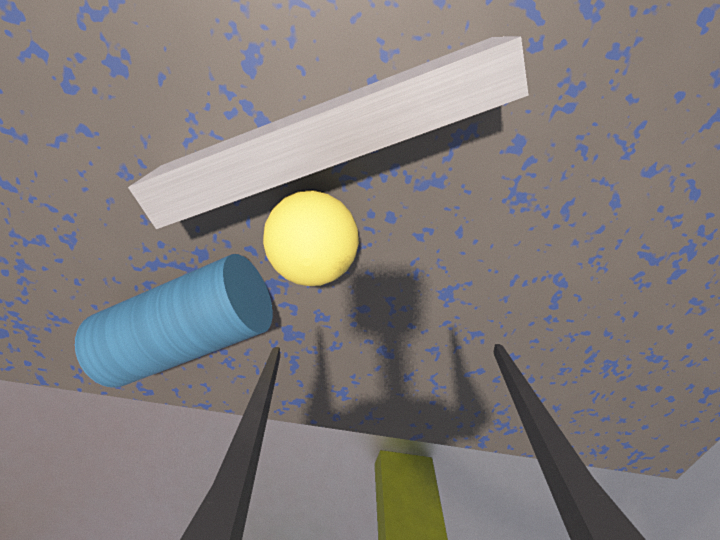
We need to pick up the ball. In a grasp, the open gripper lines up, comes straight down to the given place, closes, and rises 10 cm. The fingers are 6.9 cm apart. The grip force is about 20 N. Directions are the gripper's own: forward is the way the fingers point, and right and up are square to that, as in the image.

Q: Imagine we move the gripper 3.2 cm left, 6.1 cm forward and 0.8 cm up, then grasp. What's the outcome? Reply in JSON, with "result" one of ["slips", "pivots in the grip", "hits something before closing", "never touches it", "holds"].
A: {"result": "holds"}

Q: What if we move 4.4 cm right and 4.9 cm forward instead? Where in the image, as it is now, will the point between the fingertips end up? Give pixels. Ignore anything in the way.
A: (481, 271)

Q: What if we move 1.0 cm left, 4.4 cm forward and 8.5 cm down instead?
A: (357, 415)

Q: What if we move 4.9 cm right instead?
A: (538, 347)

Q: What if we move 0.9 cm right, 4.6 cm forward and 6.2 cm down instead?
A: (394, 381)

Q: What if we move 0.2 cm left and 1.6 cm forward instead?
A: (379, 319)

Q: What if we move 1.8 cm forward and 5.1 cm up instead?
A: (388, 176)

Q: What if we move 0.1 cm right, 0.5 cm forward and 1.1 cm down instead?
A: (387, 363)
